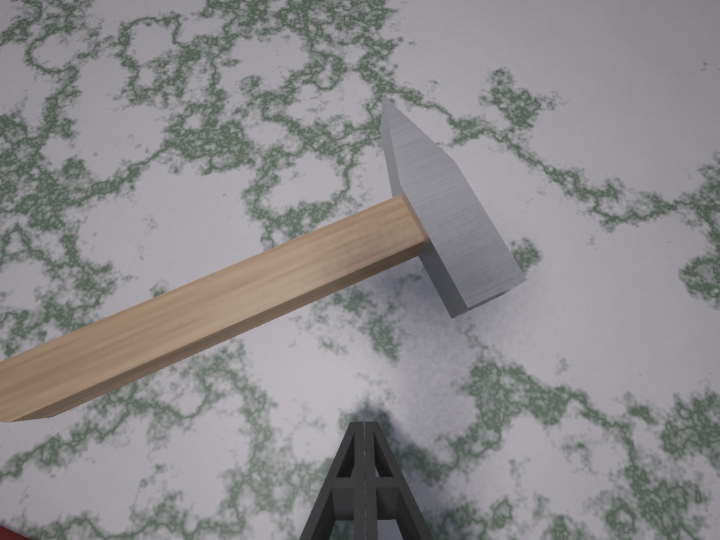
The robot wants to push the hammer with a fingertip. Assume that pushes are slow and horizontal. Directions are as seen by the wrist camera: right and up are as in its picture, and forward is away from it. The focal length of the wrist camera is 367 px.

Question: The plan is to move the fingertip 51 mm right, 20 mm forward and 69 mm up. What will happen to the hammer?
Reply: It slides, and turns counterclockwise by about 40° (seen from above).

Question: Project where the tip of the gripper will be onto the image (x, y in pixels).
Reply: [493, 238]
